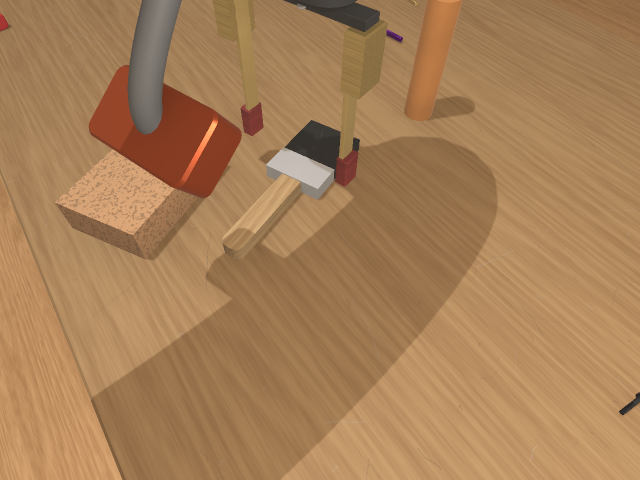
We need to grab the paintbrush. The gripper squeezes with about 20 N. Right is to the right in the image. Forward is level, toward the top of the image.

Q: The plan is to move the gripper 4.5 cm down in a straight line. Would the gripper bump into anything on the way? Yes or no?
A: Yes
